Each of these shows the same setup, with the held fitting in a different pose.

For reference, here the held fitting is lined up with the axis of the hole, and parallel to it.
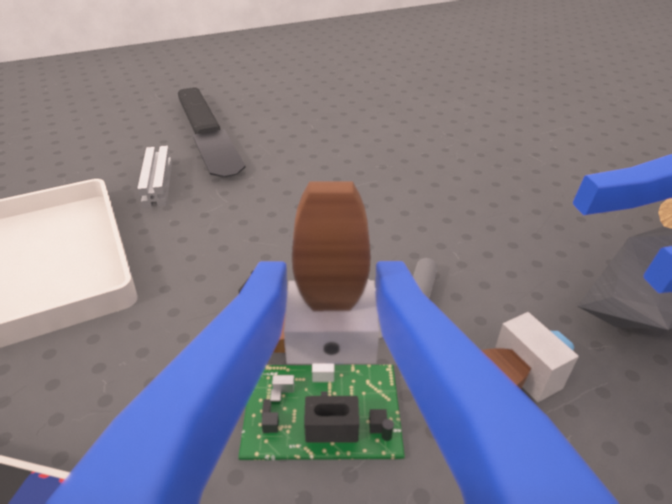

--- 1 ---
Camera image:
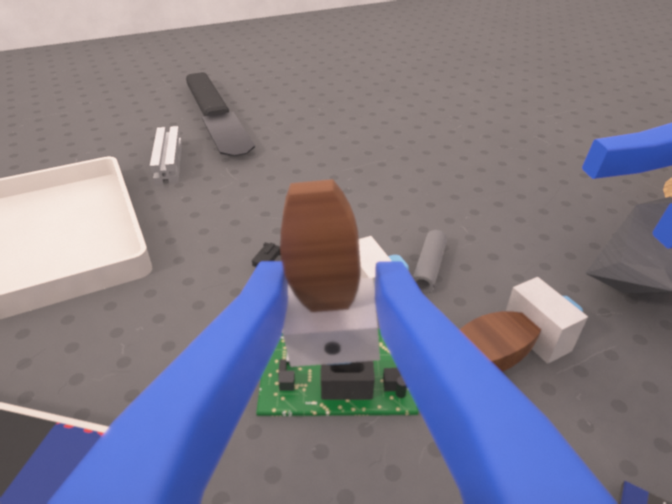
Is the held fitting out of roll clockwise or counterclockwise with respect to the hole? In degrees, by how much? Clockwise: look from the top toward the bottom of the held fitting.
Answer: 0°
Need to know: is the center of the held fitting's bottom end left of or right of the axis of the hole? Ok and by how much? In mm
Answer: left, 3 mm
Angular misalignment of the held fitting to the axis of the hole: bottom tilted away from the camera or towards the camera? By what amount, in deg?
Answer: 0°
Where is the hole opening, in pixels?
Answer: (347, 367)
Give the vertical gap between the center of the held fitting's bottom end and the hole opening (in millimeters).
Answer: 22 mm

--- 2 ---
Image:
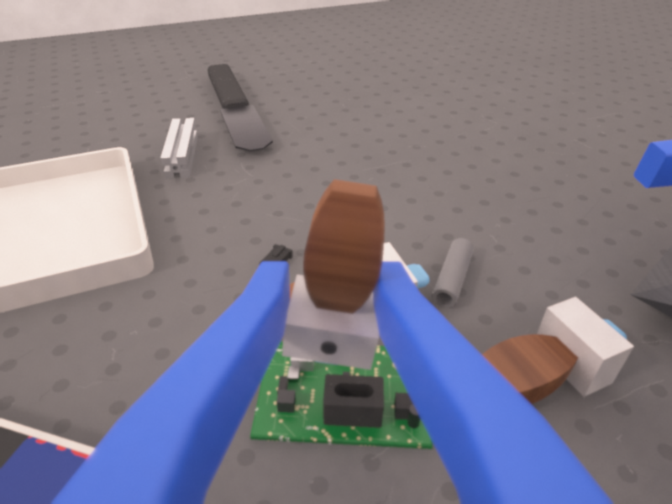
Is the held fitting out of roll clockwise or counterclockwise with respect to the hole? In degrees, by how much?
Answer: clockwise, 3°
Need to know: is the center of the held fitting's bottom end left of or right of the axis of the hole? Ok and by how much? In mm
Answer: left, 10 mm
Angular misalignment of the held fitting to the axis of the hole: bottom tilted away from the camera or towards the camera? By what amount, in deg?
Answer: 0°
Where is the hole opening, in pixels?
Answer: (353, 390)
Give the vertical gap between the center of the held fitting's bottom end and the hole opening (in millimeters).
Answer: 10 mm

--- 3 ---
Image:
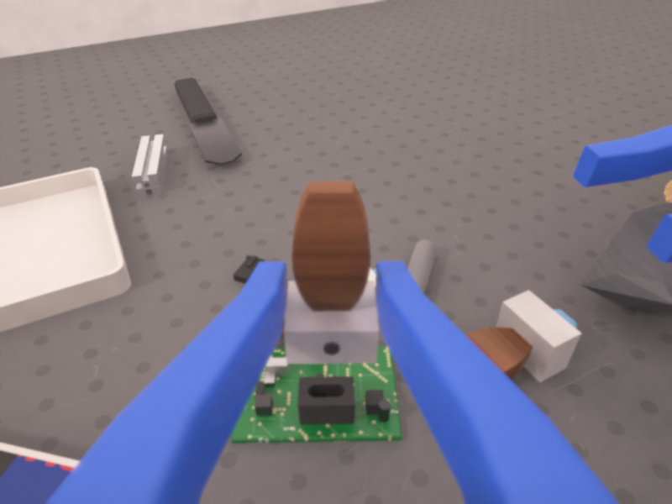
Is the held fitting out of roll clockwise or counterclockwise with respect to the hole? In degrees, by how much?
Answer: 0°
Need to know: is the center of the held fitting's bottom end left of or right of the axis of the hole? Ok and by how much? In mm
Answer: right, 2 mm
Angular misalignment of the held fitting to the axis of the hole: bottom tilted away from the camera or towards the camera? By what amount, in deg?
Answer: 0°
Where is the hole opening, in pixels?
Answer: (326, 390)
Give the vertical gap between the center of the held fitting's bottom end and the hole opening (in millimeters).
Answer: 21 mm

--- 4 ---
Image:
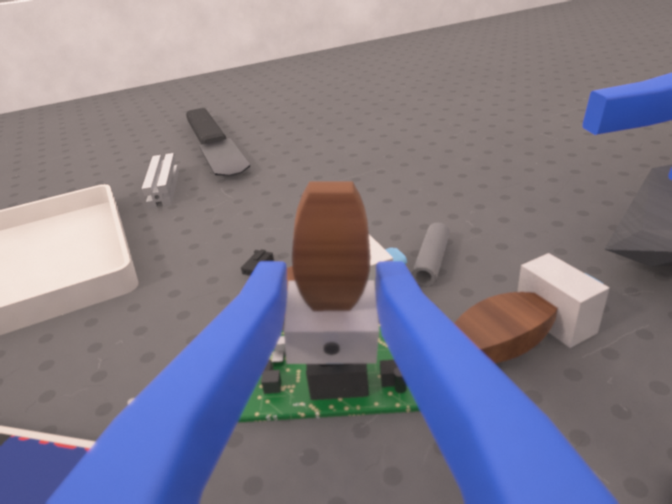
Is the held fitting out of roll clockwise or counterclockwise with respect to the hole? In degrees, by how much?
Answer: 0°
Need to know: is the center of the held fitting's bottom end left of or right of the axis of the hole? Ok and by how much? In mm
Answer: left, 2 mm
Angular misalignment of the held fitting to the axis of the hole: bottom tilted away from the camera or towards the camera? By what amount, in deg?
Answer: away, 7°
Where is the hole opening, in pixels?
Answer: (336, 359)
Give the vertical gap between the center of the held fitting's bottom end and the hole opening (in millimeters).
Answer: 2 mm

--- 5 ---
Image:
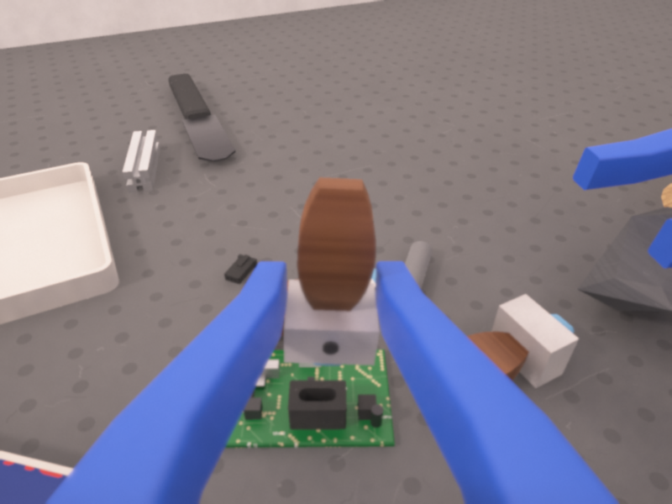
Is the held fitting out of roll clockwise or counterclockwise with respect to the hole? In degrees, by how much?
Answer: 0°
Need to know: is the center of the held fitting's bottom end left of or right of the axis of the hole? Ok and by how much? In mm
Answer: right, 4 mm
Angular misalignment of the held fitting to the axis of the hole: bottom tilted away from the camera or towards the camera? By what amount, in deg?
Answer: towards, 2°
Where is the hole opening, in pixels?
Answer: (317, 394)
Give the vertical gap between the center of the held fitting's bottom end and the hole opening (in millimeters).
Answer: 18 mm

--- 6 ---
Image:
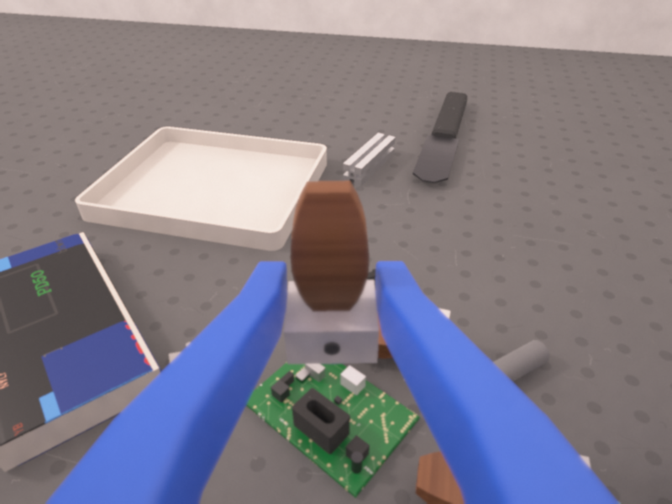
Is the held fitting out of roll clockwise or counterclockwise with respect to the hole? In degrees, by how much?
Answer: counterclockwise, 41°
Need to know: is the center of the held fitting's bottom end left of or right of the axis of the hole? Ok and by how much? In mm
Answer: right, 5 mm
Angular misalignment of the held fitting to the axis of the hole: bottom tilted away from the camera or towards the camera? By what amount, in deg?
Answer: 0°
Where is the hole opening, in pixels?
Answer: (320, 411)
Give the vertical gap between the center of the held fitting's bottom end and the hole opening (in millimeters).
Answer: 38 mm

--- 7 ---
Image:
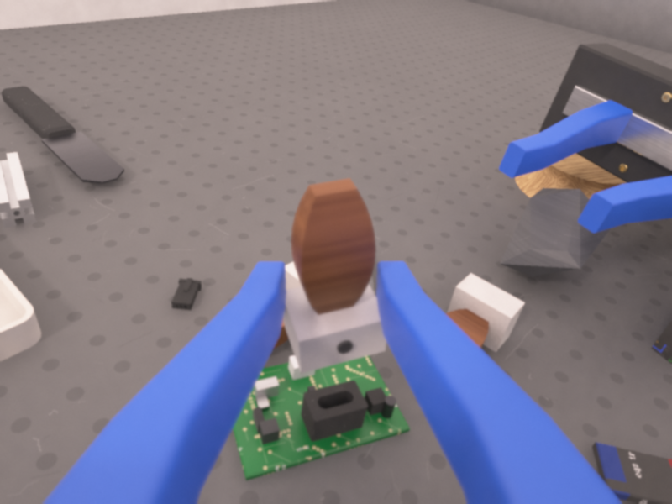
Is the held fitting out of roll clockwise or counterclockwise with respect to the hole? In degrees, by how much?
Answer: clockwise, 3°
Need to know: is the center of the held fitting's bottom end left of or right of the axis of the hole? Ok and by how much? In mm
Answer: left, 4 mm
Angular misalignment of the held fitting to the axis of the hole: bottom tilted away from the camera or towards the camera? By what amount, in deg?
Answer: away, 3°
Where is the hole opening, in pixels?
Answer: (335, 399)
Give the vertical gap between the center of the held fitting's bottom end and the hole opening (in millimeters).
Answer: 19 mm
